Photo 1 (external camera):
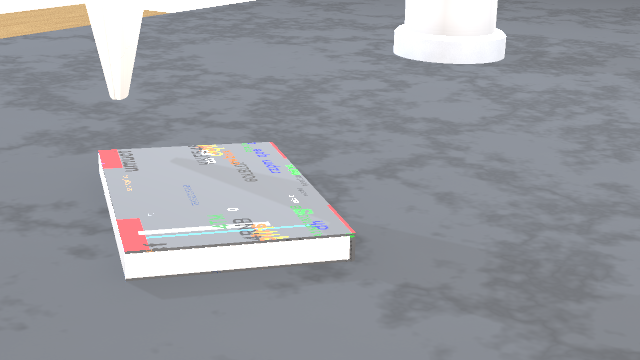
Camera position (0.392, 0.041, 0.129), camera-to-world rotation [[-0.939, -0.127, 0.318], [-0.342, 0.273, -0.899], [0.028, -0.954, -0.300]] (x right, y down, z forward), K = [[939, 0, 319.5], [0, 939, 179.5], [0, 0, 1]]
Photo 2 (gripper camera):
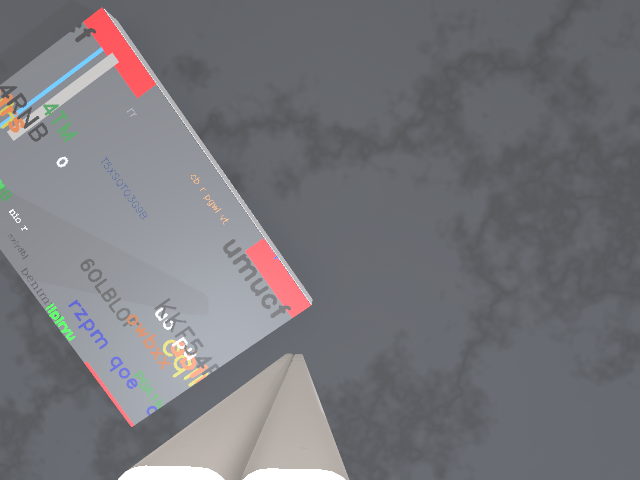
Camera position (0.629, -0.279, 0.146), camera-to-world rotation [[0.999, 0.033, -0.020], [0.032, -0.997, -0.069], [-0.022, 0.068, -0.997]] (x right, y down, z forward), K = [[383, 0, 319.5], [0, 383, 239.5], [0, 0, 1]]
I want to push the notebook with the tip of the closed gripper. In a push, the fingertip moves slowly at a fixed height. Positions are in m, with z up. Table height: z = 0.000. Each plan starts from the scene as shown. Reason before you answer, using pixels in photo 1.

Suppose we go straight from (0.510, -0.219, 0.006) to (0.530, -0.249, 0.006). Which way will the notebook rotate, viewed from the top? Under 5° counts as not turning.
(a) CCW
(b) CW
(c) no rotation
Center of mass: (211, 199)
Path: (241, 273) to (225, 234)
Looking along the push, its line passes 0.001 m left of the center of mass.
That leaves almost no lever to turn it.
Answer: c

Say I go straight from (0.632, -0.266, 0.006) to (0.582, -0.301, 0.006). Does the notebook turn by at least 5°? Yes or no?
Center of mass: (211, 199)
Path: (20, 185) to (167, 178)
Looking along the push, its line passes 0.028 m left of the center of mass.
Pushing on the left turns it clockwise.
Answer: Yes

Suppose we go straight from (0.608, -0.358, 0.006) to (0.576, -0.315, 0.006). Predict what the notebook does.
Center of mass: (211, 199)
Path: (178, 139) to (196, 171)
The line of the push goes through the center of mass.
That leaves almost no lever to turn it.
Answer: It slides along with almost no turn.

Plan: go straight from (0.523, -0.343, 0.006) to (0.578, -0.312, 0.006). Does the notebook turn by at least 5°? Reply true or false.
Center of mass: (211, 199)
Path: (330, 170) to (190, 172)
Looking along the push, its line passes 0.035 m right of the center of mass.
Pushing on the right turns it counterclockwise.
Answer: true

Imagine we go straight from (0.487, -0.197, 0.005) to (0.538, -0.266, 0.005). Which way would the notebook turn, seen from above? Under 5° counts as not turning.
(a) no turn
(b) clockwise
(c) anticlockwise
Center of mass: (211, 199)
Path: (282, 315) to (226, 220)
Looking along the push, its line passes 0.001 m right of the center of mass.
That leaves almost no lever to turn it.
Answer: a
